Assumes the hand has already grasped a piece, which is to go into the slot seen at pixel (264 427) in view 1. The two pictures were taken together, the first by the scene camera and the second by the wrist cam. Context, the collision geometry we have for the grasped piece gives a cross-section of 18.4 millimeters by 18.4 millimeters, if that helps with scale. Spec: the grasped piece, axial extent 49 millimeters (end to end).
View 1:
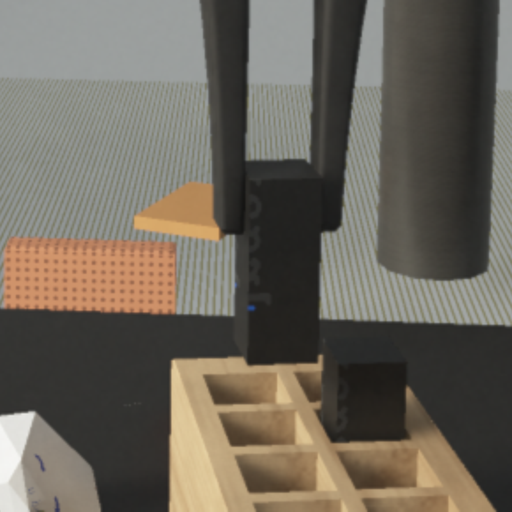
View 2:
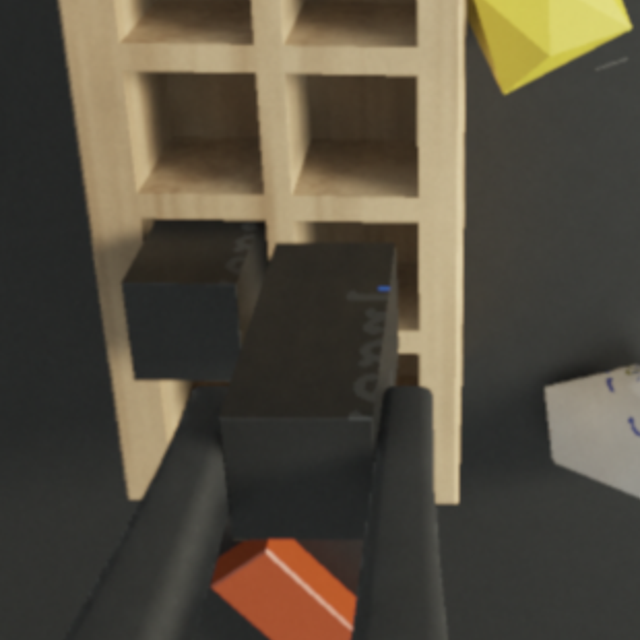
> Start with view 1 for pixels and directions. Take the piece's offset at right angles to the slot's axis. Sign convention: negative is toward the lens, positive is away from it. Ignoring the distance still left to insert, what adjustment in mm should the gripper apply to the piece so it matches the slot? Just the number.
10

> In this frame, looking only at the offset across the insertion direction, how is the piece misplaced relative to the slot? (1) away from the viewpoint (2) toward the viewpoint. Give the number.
2

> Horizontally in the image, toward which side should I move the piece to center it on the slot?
The left.

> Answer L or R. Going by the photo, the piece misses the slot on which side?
R

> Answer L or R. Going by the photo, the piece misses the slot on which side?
R
